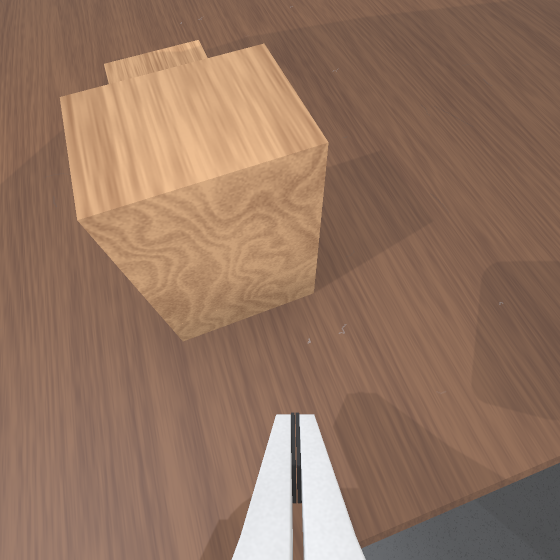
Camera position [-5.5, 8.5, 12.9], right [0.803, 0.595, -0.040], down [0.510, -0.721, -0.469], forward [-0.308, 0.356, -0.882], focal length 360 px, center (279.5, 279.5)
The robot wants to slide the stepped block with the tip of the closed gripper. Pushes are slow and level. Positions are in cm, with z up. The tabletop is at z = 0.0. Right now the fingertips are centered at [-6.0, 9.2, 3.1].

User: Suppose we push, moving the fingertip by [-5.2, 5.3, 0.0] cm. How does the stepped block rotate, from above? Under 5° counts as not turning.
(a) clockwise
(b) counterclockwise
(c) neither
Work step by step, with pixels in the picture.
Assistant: The push goes from [295, 430] to [261, 203].
In the picture, it goes mostly up.
The center of mass is at [199, 176]. Projected to the push's height, it's at [196, 167].
The push's line passes right of the center of mass.
Pushing up, right of the center of mass, turns it counterclockwise.
Answer: b
